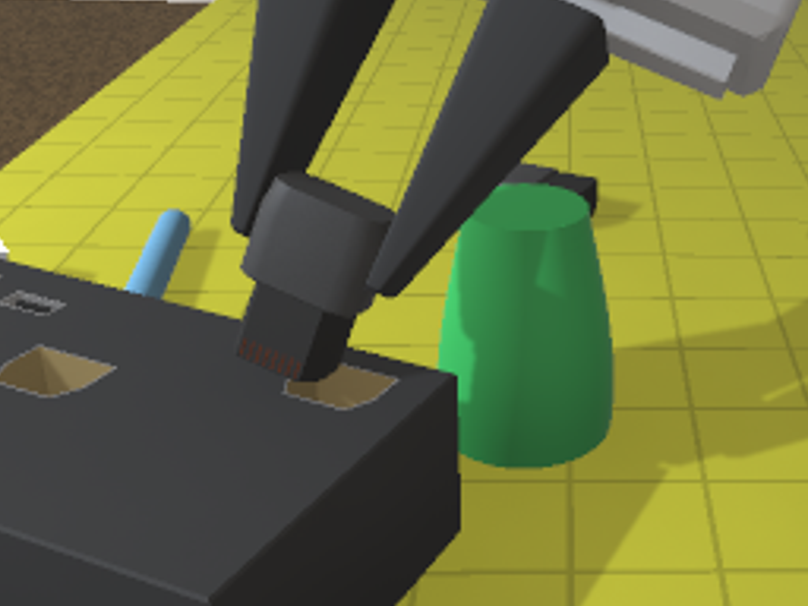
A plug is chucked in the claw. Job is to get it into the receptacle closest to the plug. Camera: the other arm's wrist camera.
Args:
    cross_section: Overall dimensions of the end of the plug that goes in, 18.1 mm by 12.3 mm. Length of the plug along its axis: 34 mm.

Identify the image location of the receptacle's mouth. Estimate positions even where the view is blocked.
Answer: (335, 384)
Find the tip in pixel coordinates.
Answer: (281, 360)
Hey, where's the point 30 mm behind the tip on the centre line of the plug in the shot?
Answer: (331, 215)
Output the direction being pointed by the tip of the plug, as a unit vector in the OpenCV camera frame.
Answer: [-0.38, 0.90, 0.22]
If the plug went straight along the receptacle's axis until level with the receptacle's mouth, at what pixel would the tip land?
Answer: (283, 379)
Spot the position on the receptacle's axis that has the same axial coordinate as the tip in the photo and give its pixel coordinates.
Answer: (333, 365)
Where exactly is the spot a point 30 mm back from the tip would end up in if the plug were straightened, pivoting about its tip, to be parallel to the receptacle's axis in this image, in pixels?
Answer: (266, 213)
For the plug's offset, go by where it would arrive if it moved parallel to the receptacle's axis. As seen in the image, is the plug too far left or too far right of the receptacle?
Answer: Too far left
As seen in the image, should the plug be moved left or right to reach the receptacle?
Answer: Right
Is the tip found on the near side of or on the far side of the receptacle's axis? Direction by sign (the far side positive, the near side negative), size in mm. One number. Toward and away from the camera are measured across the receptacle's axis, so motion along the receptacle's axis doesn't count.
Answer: 4.1
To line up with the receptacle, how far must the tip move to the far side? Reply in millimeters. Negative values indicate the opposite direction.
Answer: -4.1
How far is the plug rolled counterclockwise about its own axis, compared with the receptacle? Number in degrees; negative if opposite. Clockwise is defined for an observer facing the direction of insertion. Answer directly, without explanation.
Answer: 11
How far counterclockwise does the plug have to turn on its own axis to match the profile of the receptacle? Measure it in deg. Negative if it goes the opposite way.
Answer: -11
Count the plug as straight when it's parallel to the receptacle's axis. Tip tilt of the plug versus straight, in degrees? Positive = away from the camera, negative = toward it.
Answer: -5°
